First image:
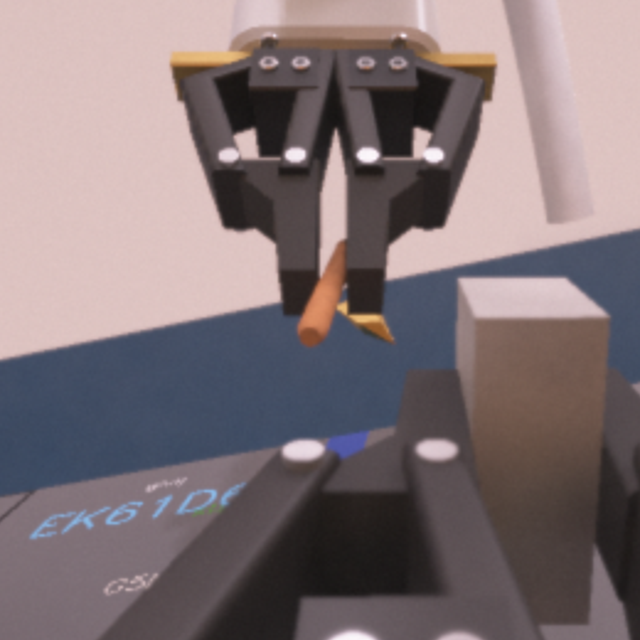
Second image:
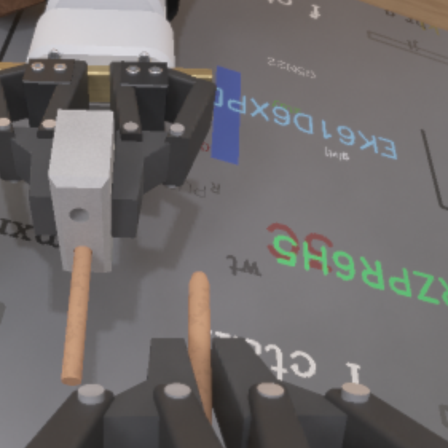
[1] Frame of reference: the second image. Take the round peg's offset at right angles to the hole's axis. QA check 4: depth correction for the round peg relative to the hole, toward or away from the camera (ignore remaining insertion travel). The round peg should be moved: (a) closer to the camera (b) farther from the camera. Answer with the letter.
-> a
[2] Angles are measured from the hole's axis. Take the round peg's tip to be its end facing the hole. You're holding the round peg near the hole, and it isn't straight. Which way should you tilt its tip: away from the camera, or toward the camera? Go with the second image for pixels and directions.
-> toward
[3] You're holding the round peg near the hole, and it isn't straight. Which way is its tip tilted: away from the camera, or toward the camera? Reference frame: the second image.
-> away
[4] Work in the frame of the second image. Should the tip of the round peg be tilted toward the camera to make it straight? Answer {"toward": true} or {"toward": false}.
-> {"toward": true}
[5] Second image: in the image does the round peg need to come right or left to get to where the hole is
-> left
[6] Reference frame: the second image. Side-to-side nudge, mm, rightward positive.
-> -33.5 mm
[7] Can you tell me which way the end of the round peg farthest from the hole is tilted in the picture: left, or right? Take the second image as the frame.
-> Left
